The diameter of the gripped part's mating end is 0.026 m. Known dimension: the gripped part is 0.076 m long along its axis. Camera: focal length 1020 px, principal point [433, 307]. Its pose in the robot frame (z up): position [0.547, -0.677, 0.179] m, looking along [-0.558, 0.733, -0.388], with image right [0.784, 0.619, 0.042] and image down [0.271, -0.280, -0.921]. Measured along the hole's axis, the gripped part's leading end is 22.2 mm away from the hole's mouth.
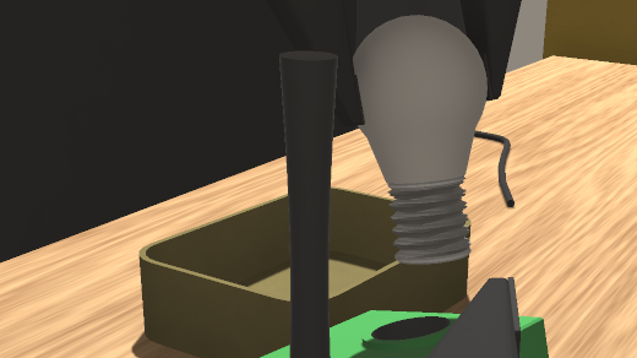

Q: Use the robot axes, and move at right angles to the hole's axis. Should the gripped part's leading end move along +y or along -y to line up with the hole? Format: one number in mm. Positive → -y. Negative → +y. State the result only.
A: +8
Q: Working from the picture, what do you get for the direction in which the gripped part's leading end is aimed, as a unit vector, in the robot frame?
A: [0.21, -0.04, -0.98]
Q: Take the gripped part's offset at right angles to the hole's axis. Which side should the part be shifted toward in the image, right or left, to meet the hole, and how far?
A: Left, 11 mm
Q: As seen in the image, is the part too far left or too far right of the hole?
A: Too far right
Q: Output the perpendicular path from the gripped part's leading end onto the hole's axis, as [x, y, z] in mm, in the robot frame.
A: [-7.5, -8.1, -2.0]
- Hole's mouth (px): [410, 327]
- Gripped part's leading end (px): [433, 256]
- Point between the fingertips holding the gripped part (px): [422, 112]
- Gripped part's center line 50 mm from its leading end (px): [418, 101]
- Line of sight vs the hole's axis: 76 degrees
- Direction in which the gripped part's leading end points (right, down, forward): [0.10, 0.97, 0.23]
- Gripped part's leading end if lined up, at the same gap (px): [399, 263]
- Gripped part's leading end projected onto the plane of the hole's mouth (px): [444, 321]
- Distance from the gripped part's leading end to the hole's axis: 11 mm
